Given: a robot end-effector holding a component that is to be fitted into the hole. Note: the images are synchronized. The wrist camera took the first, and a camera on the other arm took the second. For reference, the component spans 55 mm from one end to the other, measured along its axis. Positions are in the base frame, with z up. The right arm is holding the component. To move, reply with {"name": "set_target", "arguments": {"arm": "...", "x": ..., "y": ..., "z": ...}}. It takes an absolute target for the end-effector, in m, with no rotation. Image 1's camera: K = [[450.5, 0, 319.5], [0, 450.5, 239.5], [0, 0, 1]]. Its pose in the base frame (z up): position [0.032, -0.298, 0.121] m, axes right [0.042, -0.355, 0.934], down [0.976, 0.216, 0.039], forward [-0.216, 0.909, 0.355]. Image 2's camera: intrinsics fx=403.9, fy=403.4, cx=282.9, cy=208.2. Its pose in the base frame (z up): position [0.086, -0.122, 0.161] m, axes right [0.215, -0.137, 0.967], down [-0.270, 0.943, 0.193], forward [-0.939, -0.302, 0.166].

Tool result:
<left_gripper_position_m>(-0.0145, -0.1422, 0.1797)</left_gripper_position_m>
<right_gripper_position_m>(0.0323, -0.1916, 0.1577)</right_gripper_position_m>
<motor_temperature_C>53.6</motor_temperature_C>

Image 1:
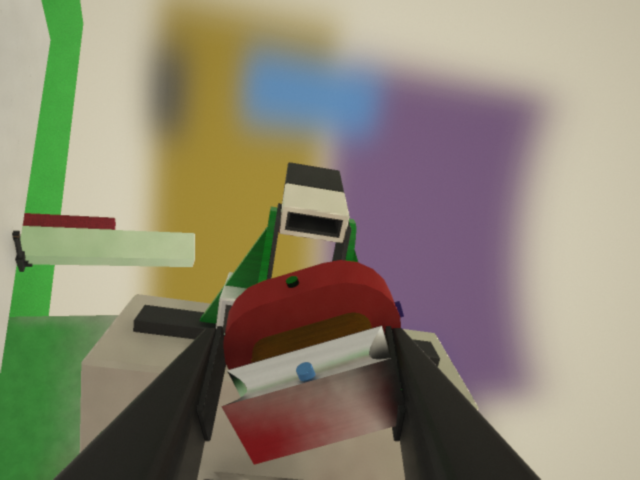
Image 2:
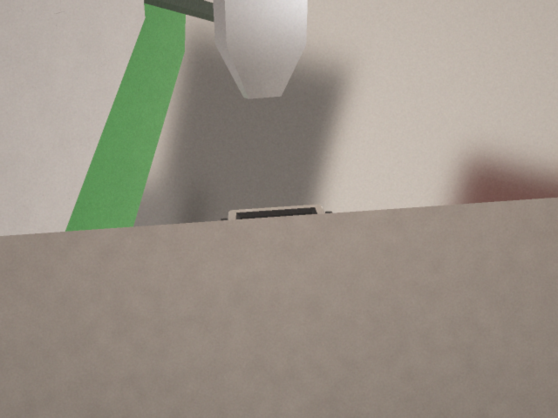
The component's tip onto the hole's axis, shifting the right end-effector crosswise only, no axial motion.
{"name": "set_target", "arguments": {"arm": "right", "x": 0.0302, "y": -0.1942, "z": 0.1597}}
